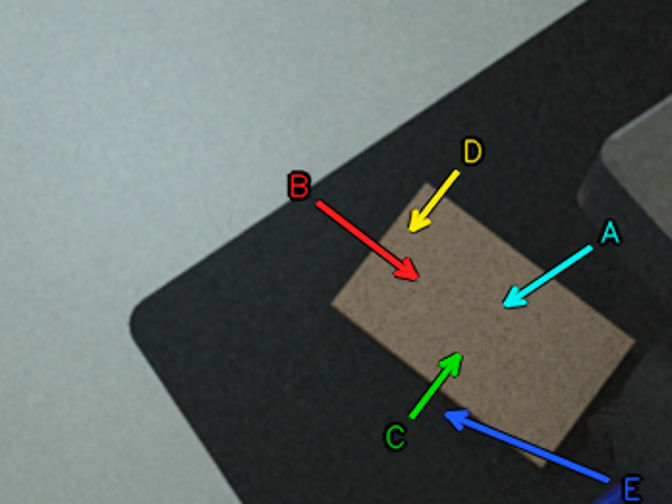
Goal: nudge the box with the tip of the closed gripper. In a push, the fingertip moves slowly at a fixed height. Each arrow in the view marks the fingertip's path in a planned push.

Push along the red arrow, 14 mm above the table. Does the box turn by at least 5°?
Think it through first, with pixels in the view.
The push goes from (318, 203) to (413, 276).
In the view, it goes mostly right.
The center of mass is at (478, 323).
The push's line passes through the center of mass.
Pushing right, through the center of mass, slides it with almost no turn.
Answer: No.
